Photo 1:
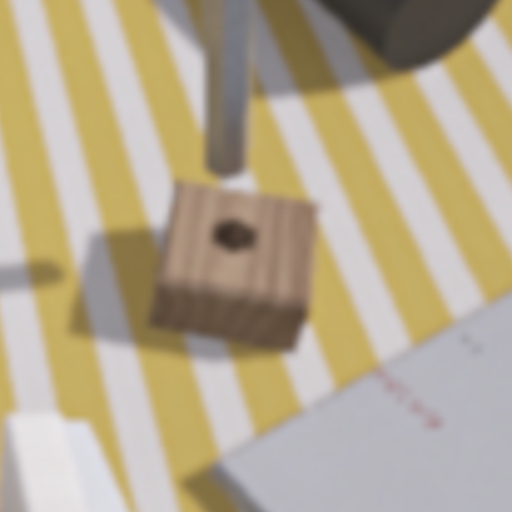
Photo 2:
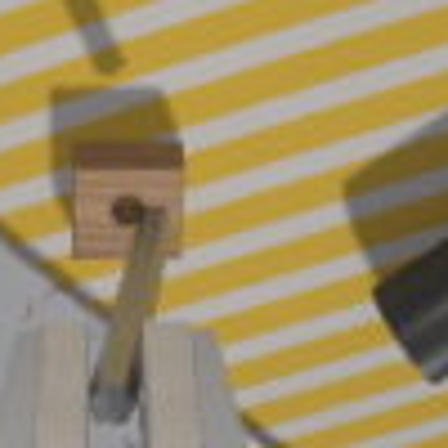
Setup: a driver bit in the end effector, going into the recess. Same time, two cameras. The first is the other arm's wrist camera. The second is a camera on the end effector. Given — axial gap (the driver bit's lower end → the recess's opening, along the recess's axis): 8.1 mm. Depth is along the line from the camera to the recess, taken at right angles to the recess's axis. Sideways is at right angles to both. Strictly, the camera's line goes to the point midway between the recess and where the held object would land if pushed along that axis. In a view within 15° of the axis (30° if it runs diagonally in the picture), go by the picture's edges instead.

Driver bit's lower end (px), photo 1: [227, 166]
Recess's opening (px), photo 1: [234, 235]
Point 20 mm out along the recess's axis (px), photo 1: [264, 124]
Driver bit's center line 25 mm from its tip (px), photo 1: [227, 27]
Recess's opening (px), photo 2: [128, 210]
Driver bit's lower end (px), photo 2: [156, 219]
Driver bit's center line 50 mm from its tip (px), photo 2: [123, 352]
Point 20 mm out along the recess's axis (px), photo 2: [130, 270]
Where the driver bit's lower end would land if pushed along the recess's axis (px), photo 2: [154, 196]
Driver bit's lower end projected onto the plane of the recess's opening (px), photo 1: [216, 208]

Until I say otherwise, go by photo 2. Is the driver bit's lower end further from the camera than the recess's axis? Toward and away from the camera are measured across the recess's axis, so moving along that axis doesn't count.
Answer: No

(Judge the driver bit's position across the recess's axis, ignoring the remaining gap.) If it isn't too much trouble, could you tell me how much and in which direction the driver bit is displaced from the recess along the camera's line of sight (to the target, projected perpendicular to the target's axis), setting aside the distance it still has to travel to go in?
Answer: 2 mm toward the camera

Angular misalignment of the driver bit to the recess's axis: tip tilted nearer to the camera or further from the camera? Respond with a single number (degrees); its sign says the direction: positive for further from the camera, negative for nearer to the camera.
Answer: 9.7

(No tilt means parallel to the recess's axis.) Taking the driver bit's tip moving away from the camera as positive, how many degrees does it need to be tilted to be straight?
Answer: -9.7°

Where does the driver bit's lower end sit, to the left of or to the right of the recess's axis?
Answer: Right

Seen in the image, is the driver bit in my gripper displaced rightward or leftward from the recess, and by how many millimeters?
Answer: Rightward, 5 mm

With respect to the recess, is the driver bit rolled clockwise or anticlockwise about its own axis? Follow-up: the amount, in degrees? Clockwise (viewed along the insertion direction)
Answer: Unclear from this view: somewhere between 22.0° clockwise and 9.0° anticlockwise. I'd look again from closer, or from another side.

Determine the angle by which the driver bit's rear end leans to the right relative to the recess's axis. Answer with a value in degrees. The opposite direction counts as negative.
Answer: -6.7
